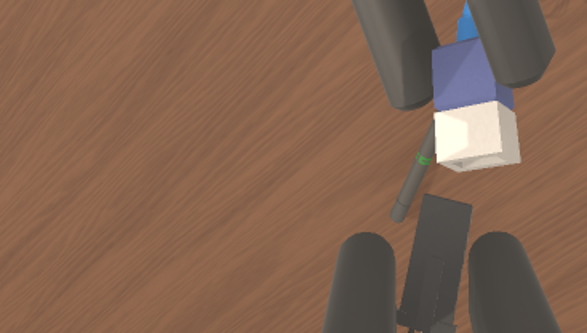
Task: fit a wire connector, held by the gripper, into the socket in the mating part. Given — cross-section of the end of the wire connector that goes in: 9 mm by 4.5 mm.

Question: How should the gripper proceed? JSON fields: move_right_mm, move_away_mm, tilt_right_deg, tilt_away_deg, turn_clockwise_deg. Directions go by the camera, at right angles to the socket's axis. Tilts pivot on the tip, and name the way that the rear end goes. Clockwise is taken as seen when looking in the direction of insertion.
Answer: {"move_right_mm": 6.0, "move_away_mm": 0.9, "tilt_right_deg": 15, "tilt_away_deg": -7, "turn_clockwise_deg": -25}
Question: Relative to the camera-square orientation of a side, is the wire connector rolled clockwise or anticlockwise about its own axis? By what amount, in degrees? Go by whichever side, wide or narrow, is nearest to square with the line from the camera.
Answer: anticlockwise, 4°
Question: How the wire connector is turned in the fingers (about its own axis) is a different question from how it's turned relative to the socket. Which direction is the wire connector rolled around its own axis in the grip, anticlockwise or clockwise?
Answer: anticlockwise
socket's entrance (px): (478, 162)
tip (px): (448, 199)
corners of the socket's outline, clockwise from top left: (451, 163), (496, 156), (506, 161), (462, 168)
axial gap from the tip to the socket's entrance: 7 mm
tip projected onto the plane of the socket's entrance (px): (446, 162)
